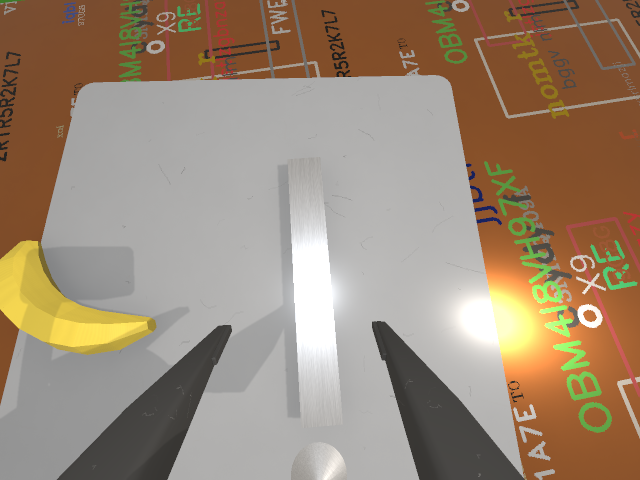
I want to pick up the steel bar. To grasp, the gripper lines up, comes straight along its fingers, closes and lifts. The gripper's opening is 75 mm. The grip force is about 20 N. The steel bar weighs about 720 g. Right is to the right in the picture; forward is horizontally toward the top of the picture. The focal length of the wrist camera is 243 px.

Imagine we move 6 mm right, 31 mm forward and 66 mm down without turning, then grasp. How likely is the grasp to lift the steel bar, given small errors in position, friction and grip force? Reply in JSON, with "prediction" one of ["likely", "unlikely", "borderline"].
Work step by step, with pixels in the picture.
Open fingertips: (270, 278) and (360, 276)
Their height above the table: 8 mm
Way in: clear.
The fingers overlap it by 10 mm from their tips.
Width at the pads: 29 mm
Once gripped, the pads press on it head-on.
Weight: about 720 g
Center of mass: (312, 276)
The pads can hold that.
Answer: {"prediction": "likely"}

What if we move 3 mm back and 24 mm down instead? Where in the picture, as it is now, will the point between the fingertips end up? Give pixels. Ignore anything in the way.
(304, 326)

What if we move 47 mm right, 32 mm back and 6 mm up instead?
(397, 397)

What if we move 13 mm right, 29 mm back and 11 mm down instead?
(325, 379)

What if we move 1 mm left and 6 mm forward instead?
(299, 314)

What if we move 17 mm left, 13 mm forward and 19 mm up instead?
(263, 300)

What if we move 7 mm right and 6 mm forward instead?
(315, 314)

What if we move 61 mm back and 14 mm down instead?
(301, 442)

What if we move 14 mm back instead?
(301, 353)
